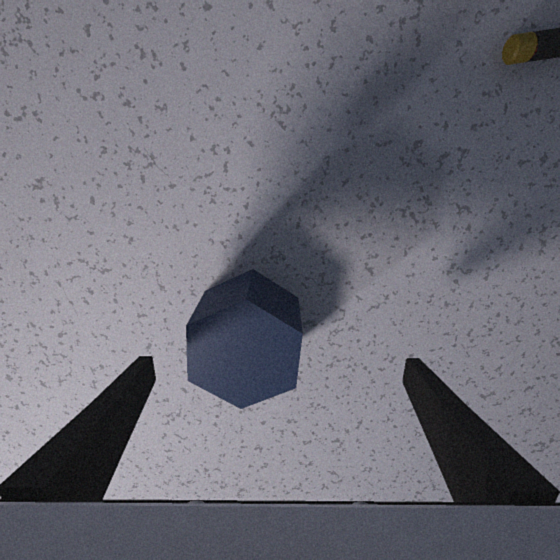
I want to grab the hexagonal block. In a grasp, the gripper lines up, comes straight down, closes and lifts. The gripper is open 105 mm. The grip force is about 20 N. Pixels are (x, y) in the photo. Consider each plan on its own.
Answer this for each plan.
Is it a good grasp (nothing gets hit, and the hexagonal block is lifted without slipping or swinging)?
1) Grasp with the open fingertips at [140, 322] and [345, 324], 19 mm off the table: Yes.
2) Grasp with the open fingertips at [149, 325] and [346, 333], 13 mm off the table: Yes.
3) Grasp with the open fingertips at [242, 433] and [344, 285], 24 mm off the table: No.
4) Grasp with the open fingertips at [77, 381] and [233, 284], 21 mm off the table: No.
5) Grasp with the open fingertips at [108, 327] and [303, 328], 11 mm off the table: Yes.
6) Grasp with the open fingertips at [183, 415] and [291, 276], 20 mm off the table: Yes.
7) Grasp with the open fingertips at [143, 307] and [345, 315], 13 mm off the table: Yes.
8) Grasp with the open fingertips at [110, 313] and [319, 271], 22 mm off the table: No.
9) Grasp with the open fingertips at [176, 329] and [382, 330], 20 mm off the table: Yes.
